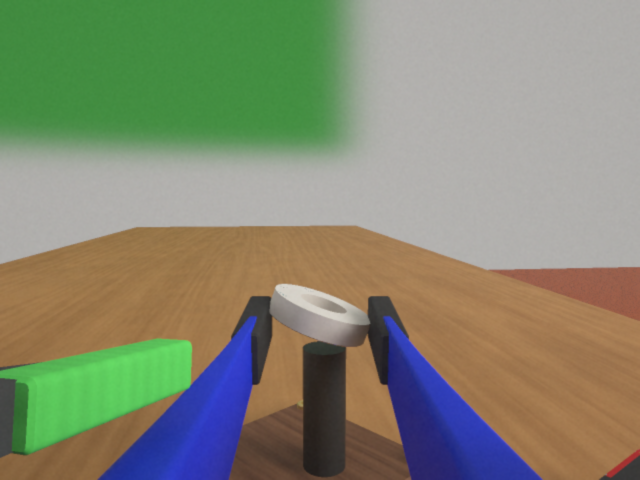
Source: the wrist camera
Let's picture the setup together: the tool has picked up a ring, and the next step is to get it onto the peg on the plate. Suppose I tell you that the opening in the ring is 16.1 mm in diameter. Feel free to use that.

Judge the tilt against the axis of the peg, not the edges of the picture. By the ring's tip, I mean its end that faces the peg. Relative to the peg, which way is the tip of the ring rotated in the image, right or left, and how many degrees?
Left, 19 degrees

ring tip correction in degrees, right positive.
19

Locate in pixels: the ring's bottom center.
(316, 324)

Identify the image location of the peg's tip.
(324, 347)

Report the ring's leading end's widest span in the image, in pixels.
101

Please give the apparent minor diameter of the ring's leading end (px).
27

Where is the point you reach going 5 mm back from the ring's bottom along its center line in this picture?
(321, 310)

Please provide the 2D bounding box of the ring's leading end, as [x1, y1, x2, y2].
[268, 304, 363, 347]

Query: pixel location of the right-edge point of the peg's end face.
(346, 347)

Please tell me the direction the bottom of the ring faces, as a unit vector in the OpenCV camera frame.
[-0.33, 0.94, 0.09]

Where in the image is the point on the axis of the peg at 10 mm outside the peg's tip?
(324, 318)

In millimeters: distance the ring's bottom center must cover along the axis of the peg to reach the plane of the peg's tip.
9 mm

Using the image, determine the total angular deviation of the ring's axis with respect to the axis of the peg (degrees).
19
